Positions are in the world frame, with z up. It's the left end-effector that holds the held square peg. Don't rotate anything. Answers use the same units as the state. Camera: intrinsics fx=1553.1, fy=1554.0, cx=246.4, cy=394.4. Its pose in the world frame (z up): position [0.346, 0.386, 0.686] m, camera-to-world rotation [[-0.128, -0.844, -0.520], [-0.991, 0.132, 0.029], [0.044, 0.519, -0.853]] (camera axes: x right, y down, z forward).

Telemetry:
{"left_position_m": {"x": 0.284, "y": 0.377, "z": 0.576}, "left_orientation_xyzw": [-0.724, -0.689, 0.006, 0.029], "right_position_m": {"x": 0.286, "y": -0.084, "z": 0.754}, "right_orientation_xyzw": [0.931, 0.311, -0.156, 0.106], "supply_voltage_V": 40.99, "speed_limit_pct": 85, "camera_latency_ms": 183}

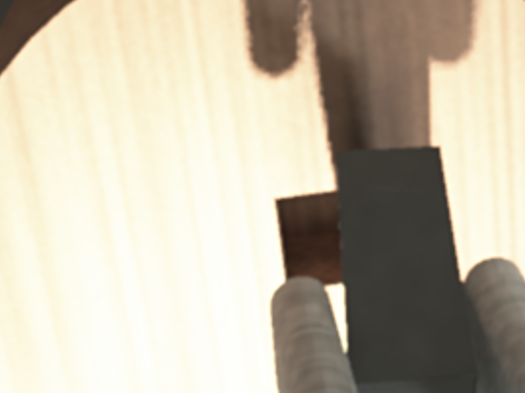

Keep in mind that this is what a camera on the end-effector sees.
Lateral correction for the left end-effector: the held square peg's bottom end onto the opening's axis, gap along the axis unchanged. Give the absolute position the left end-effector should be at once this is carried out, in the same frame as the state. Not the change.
{"x": 0.277, "y": 0.382, "z": 0.576}
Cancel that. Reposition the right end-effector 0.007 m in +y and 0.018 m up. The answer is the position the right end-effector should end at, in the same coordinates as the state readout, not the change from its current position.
{"x": 0.286, "y": -0.077, "z": 0.772}
